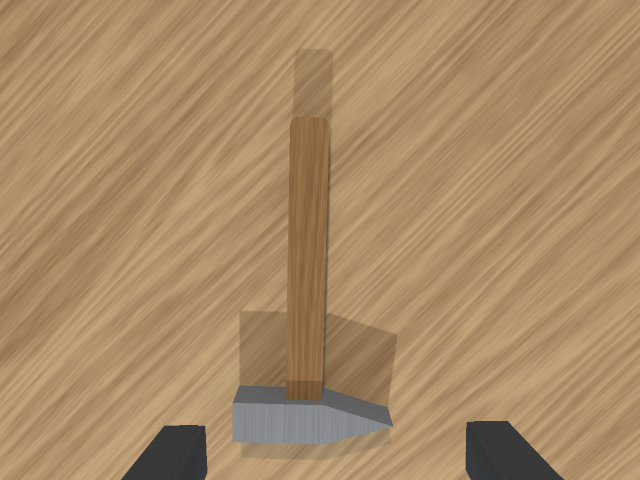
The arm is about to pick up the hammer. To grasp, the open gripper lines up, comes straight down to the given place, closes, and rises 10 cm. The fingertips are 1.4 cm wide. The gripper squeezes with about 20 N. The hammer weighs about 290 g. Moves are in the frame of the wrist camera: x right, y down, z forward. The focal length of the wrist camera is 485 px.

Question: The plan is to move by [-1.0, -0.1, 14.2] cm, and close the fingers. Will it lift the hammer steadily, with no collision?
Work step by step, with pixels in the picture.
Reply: Open fingertips: [247, 339] and [371, 337]
Their height above the table: 0.5 cm
Way in: clear.
The fingers overlap it by 1.2 cm from their tips.
Width at the pads: 2.0 cm
Once gripped, the pads press on it head-on.
Weight: about 290 g
Center of mass: [298, 399], 3.3 cm horizontally from the middle of where it's gripped
The pads can hold that.
Answer: Yes

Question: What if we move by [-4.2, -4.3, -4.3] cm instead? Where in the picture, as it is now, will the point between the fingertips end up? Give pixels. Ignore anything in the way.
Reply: [110, 310]

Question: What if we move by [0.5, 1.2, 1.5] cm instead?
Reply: [352, 466]
